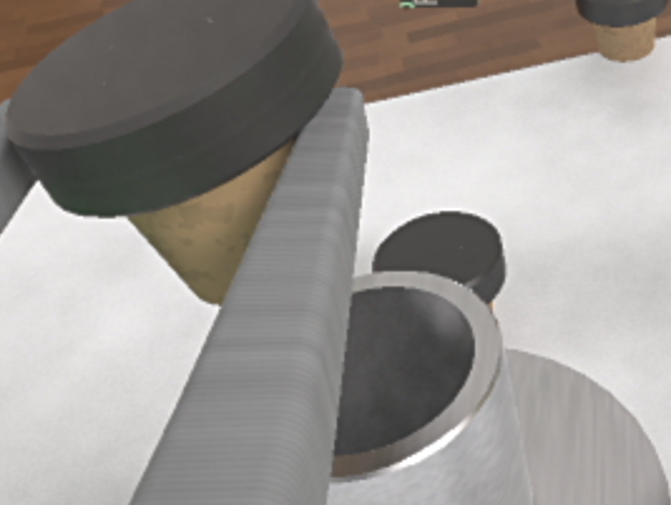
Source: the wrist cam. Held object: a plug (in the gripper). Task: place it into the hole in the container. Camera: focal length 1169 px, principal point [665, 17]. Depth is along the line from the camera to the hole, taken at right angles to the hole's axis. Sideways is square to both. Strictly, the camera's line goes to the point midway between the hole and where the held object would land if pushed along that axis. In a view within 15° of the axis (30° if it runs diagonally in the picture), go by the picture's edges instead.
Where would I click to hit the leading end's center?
[275, 240]
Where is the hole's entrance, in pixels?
[365, 364]
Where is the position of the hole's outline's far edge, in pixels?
[343, 295]
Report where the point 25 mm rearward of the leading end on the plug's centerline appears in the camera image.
[173, 71]
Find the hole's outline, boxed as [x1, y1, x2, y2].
[254, 286, 475, 455]
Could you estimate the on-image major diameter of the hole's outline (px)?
230 px
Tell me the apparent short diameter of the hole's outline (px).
155 px
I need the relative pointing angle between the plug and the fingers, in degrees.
91 degrees
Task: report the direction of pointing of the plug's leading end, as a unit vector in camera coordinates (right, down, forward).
[0.28, 0.83, 0.49]
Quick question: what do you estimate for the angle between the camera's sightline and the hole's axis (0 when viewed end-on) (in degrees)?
46 degrees
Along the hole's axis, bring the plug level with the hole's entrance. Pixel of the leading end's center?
[292, 295]
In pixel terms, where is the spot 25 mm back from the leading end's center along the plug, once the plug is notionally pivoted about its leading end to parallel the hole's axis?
[220, 65]
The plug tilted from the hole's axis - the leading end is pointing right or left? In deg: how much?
Right, 11 degrees
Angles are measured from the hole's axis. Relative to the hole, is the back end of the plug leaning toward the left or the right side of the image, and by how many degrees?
Toward the left side, 11 degrees
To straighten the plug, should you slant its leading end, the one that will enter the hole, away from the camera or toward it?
away
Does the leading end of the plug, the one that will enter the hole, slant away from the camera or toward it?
toward
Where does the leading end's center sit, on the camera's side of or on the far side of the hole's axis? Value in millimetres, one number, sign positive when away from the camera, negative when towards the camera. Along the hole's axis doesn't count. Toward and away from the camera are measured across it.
16
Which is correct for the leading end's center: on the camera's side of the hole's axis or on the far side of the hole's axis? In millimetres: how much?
Far side, 16 mm
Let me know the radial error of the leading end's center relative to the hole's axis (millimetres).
17 mm
